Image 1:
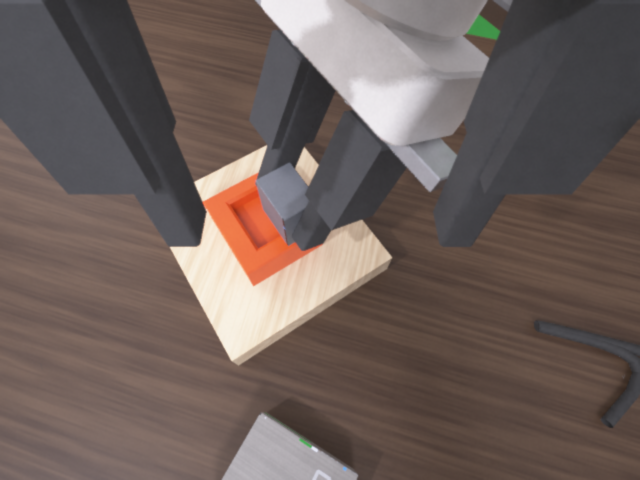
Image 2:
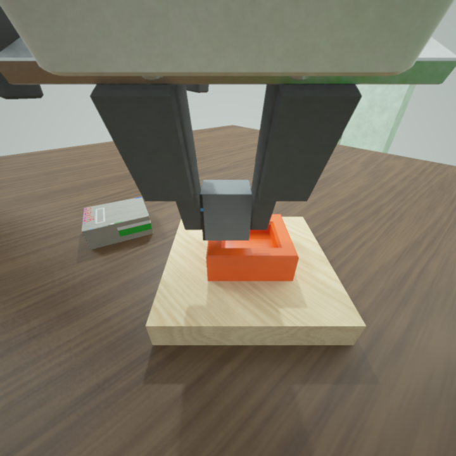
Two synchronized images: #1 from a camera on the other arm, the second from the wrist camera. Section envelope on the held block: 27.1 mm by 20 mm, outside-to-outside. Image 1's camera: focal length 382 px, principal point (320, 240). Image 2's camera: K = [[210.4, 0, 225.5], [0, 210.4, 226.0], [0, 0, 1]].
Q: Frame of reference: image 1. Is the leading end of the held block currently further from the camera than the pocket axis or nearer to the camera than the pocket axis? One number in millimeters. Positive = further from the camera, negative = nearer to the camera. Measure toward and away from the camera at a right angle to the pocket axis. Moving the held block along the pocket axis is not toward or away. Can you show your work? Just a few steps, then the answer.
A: Image 1: bottom at (290, 218), pocket at (263, 213)
Image 2: bottom at (226, 231), pocket at (249, 233)
Let g be the gap along the axis, d the offset away from image 1's camera, and s the offset to the right in image 1
s ≈ 14.4 mm
In image 1 it looks -6.8 mm out along the axis: 0.5 g + 0.87 d - 0.06 s = -6.8
In image 2 it looks 0.3 mm out along the axis: 0.81 g - 0.13 d - 0.57 s = 0.3
Solving: g = 8.6 mm, d = -11.8 mm
Final answer: -11.8
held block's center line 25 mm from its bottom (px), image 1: (287, 195)
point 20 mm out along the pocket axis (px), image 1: (259, 195)
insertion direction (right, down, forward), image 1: [0.00, 0.42, 0.91]
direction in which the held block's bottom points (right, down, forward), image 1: [0.00, 0.42, 0.91]
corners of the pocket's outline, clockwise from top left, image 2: (224, 222), (271, 222), (278, 246), (224, 246)
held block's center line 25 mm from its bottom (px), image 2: (226, 194)
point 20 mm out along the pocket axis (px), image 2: (251, 207)
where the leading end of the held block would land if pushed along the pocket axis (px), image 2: (226, 241)
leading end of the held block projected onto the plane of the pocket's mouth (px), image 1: (291, 225)
